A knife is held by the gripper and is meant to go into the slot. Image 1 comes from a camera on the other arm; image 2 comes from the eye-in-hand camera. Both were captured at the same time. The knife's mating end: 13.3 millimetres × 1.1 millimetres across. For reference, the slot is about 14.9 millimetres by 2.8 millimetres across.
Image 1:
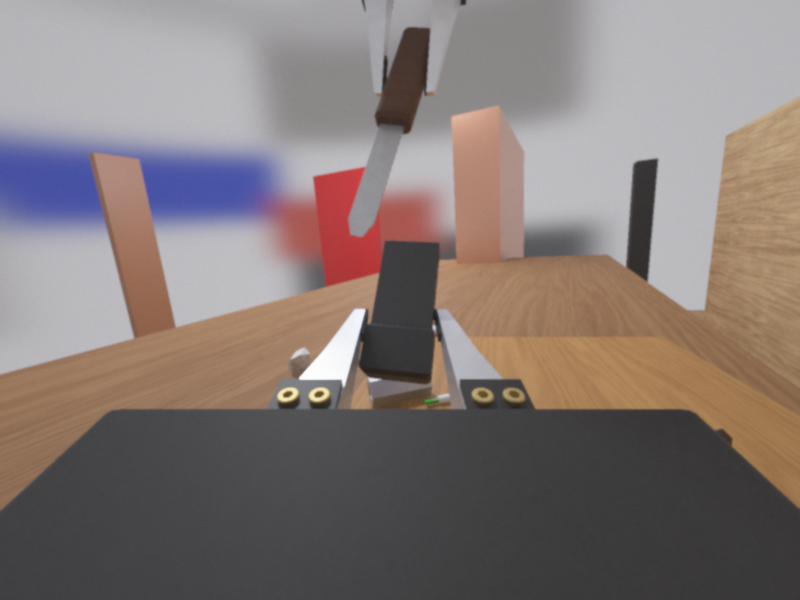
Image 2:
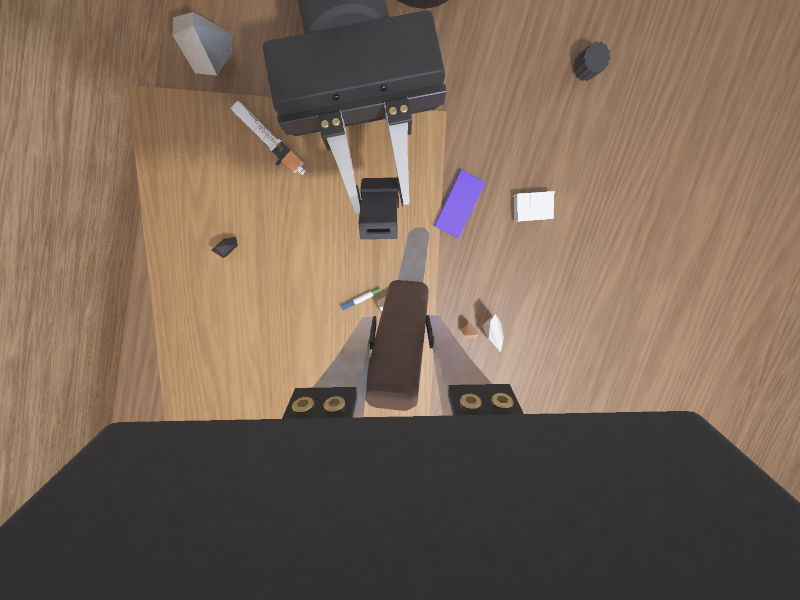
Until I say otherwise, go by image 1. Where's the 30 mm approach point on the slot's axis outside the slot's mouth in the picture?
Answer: (419, 198)
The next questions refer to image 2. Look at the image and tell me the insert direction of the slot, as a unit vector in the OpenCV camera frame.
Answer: [-0.01, -0.73, 0.69]
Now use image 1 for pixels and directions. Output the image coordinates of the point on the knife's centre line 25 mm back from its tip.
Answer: (370, 192)
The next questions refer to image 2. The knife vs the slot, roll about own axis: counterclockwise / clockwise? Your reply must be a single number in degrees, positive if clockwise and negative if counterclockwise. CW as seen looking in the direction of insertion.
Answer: 0
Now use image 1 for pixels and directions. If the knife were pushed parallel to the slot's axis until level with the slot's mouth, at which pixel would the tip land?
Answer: (355, 241)
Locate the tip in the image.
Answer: (356, 235)
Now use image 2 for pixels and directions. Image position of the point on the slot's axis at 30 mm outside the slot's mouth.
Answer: (376, 259)
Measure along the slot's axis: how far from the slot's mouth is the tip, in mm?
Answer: 3.0 mm
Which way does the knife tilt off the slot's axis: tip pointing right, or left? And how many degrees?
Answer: 8° right
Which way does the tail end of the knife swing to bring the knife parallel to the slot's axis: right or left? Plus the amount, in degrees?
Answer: 8° right
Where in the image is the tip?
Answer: (420, 227)
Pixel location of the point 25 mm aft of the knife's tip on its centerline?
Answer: (416, 247)
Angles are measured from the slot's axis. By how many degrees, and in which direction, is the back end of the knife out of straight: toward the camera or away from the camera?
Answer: 6°, toward the camera
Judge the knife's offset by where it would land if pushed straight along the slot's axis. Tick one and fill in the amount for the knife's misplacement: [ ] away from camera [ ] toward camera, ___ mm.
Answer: Toward camera, 4.2 mm
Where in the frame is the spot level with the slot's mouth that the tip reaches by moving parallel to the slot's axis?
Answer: (419, 225)
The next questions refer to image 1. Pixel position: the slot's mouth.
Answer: (413, 248)
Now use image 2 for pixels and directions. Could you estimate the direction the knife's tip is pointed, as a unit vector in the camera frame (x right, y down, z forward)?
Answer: [0.13, -0.64, 0.76]
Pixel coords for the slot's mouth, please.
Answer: (378, 231)
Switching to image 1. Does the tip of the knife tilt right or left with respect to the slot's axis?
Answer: Left
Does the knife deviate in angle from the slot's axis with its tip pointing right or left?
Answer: Left
